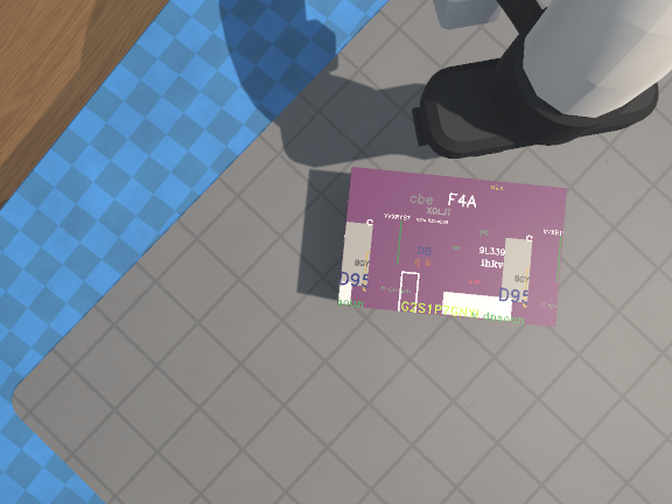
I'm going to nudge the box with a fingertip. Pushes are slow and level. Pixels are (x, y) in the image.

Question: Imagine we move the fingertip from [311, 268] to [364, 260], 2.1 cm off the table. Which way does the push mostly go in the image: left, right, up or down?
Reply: right

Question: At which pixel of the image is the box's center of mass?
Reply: [444, 248]

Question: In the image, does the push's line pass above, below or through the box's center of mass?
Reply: Through it

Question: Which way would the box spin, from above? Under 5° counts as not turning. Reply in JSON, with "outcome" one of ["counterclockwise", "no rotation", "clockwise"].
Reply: {"outcome": "no rotation"}
